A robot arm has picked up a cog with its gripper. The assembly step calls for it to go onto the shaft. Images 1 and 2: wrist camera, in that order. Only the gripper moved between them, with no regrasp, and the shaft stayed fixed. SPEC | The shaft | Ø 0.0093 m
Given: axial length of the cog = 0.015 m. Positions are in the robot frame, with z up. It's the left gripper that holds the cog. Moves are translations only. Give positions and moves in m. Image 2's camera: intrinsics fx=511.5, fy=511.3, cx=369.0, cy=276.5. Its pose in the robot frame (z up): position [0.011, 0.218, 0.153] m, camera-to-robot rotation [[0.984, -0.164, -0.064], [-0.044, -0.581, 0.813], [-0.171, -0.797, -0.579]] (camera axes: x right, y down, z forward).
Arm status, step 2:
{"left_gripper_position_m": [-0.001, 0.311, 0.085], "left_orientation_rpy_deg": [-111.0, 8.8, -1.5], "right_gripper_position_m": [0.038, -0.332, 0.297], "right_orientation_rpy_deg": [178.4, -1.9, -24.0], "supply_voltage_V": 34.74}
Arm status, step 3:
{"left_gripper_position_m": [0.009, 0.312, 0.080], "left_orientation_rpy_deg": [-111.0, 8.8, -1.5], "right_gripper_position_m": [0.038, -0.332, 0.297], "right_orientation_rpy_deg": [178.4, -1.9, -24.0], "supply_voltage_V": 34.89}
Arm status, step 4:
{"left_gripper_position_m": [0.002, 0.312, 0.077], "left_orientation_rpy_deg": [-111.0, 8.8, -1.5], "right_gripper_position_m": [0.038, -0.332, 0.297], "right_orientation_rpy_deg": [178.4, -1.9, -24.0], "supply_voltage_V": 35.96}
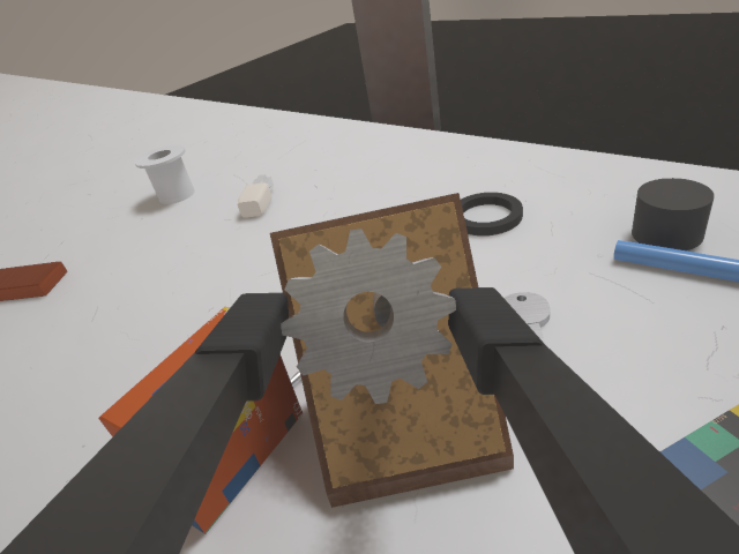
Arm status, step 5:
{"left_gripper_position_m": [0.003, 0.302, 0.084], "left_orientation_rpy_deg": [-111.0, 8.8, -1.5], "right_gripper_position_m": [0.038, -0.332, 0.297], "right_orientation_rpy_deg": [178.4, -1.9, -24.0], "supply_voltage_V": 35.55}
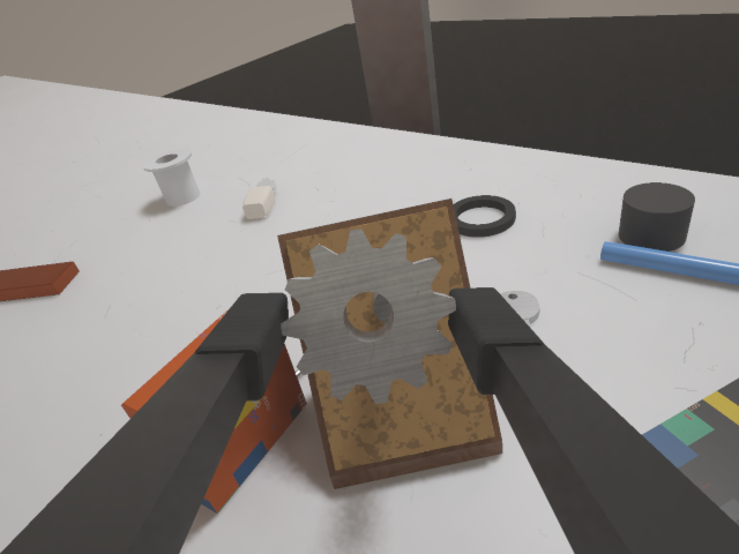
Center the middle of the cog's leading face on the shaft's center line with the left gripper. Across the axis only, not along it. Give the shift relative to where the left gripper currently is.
[0.006, -0.001, -0.001]
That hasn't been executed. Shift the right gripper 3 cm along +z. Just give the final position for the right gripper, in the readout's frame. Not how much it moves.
[0.038, -0.332, 0.327]
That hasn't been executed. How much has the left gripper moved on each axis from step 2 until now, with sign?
[0.004, -0.009, -0.001]
